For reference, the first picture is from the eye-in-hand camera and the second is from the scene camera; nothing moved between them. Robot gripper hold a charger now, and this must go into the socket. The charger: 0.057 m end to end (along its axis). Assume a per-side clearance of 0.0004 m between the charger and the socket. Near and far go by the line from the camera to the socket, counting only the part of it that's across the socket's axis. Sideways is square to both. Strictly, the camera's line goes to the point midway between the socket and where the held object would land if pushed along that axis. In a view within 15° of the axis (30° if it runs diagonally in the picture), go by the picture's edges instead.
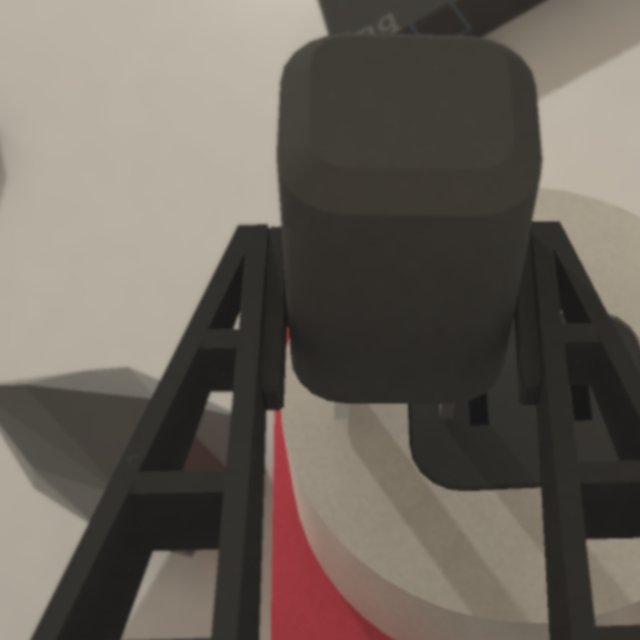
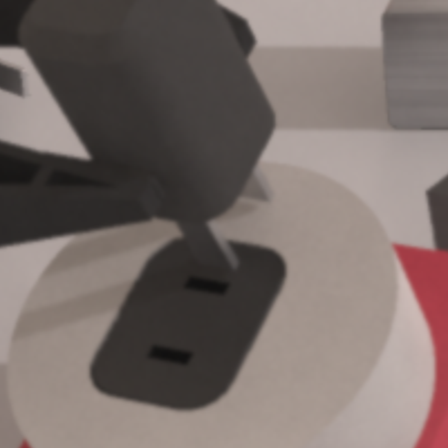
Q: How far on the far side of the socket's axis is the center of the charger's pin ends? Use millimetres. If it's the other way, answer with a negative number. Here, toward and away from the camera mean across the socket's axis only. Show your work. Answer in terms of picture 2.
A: Picture 2: tip at (238, 230), socket at (188, 319)
Picture 1: tip at (393, 397), socket at (529, 396)
Let g be the gap along the axis, d the offset away from picture 2's camera, and s the offset to the right in picture 2
s ≈ 12.6 mm
In picture 2 it looks 8.0 mm out along the axis: 0.68 g + 0.74 d - 0.02 s = 8.0
In picture 1 it looks -2.7 mm out along the axis: 0.46 g - 0.77 d + 0.44 s = -2.7
Solving: g = 0.3 mm, d = 10.9 mm
Answer: 10.9
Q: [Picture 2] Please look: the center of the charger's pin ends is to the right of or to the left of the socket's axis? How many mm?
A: 12.6 mm right
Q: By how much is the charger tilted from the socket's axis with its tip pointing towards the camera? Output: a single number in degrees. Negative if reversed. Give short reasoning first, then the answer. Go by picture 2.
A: If it were straight, the charger would be seen about 44° from end-on
It's seen about 42° from end-on
Its rear end leans 44 - 42 = 2° nearer to the camera, so its tip points further from the camera
Answer: -2
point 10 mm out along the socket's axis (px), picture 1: (535, 357)
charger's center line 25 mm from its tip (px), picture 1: (399, 289)
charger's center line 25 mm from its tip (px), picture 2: (180, 127)
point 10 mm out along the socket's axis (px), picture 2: (165, 278)
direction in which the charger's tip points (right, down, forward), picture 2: [0.28, 0.65, 0.71]
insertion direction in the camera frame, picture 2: [0.26, 0.67, 0.69]
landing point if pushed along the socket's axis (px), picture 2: (238, 231)
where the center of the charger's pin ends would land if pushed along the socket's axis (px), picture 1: (393, 398)
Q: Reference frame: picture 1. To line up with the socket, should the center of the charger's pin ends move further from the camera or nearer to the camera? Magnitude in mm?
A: 1.5 mm further
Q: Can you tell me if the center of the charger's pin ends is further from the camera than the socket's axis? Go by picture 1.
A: no
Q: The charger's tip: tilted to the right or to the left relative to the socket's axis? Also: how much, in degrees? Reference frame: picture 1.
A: 2° left
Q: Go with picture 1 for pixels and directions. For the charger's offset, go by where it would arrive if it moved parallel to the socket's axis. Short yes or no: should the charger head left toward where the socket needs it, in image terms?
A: No
